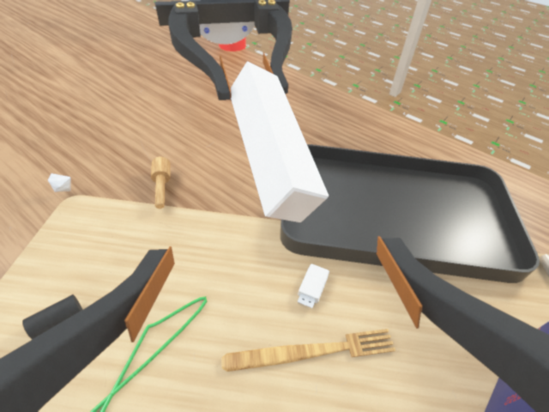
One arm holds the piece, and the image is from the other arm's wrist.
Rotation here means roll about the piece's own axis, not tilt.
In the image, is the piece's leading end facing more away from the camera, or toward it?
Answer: Toward
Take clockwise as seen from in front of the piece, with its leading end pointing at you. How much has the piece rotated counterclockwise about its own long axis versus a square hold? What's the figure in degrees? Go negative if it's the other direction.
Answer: -31
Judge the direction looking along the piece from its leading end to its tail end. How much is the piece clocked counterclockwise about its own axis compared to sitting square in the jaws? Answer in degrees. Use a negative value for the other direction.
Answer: -31
